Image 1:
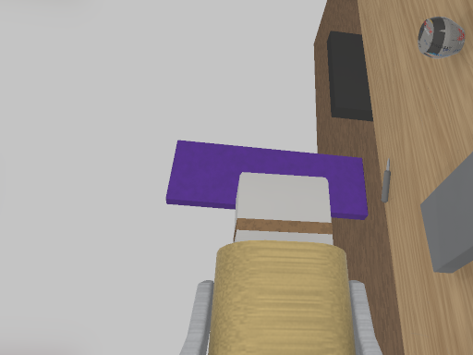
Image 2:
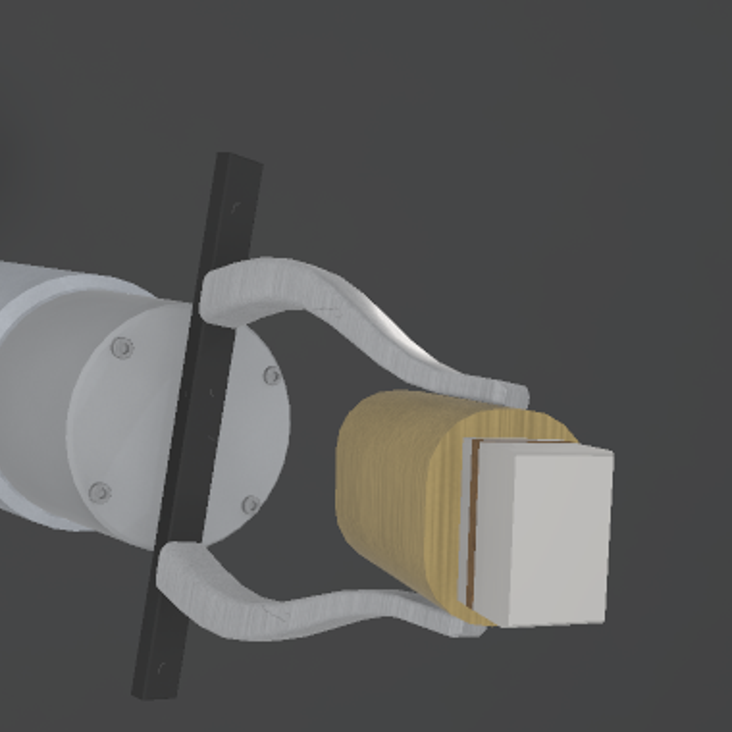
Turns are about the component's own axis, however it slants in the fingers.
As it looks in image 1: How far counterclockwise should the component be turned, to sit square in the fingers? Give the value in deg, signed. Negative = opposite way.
9

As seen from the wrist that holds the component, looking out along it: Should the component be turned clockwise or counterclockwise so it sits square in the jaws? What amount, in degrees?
Counterclockwise, 9°

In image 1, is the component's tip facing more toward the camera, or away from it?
Away

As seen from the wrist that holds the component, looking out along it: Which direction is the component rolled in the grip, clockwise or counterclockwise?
Clockwise
